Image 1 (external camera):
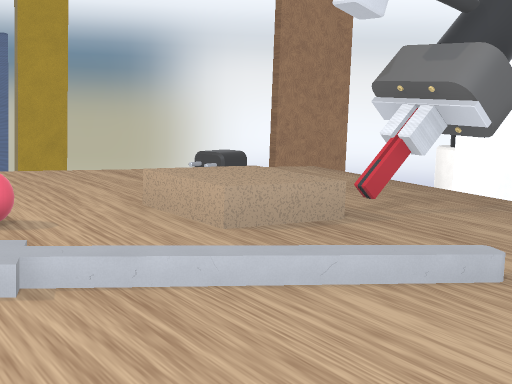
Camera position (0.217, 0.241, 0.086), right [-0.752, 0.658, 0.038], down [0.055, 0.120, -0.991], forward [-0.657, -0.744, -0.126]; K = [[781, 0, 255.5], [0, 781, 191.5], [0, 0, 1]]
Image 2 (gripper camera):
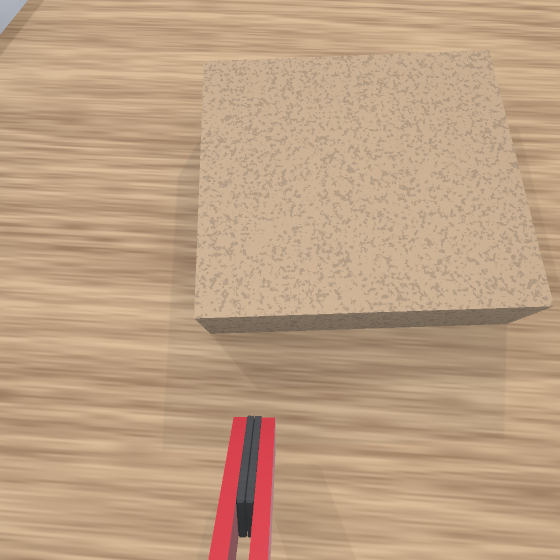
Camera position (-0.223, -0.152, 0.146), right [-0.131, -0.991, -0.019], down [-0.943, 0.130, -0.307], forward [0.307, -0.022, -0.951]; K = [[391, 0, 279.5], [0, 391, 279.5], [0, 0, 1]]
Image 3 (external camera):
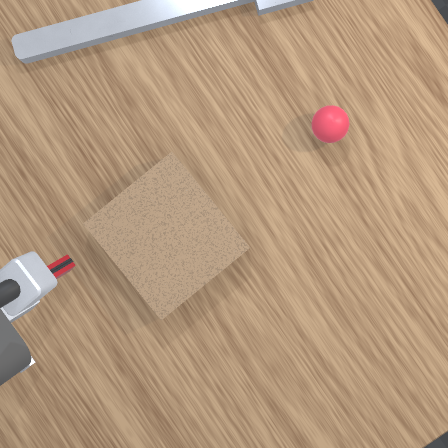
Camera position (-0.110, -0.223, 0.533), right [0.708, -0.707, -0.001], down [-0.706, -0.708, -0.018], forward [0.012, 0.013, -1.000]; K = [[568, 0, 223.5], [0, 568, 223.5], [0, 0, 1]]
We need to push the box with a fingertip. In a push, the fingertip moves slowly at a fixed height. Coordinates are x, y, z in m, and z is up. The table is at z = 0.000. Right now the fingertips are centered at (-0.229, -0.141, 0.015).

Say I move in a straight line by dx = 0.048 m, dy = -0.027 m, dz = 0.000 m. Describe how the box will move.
It slides along with almost no turn.
